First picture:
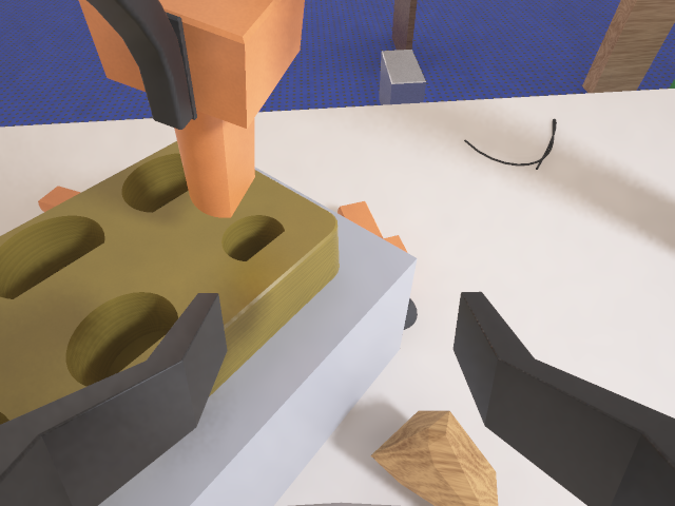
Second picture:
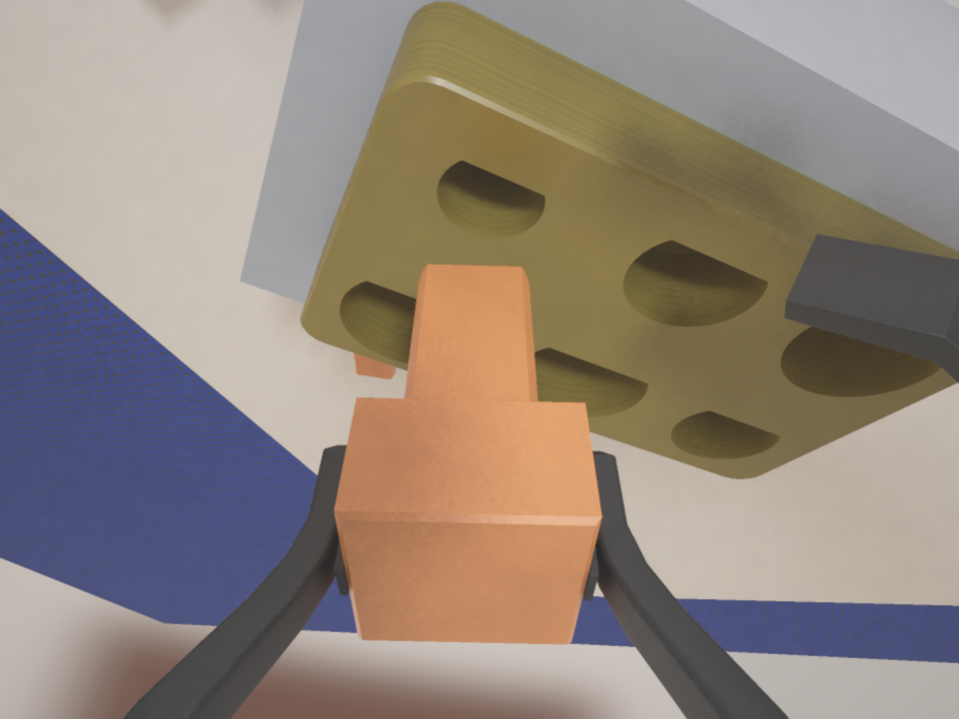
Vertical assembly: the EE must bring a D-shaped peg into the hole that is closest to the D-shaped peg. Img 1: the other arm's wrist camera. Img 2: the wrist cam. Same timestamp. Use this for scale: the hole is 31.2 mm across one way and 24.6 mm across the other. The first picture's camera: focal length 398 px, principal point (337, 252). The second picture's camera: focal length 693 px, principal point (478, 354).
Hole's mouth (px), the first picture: (253, 237)
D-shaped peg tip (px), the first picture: (225, 189)
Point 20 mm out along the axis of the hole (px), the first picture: (245, 207)
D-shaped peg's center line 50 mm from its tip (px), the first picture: (215, 96)
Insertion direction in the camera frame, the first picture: [0.03, 0.65, 0.76]
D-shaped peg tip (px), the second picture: (473, 291)
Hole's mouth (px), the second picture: (490, 199)
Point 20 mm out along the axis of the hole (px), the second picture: (482, 251)
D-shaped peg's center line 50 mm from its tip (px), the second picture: (470, 427)
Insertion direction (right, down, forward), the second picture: [0.12, -0.82, 0.56]
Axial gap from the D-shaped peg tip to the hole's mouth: 26.9 mm
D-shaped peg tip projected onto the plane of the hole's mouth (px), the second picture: (485, 221)
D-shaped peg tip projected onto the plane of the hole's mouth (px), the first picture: (238, 231)
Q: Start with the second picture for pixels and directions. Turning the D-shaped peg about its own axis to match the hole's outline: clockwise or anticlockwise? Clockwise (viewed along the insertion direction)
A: Clockwise
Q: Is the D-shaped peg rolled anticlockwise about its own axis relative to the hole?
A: Yes
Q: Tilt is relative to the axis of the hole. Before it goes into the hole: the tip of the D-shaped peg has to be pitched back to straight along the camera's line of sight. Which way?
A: Toward the lens
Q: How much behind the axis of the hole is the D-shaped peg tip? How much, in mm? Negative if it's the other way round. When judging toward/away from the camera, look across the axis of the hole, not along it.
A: 9.1
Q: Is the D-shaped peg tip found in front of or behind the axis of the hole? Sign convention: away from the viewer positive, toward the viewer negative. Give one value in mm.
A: 9.1
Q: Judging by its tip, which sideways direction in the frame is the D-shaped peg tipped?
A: Left
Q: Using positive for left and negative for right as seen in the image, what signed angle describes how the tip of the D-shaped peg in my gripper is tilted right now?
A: 5°
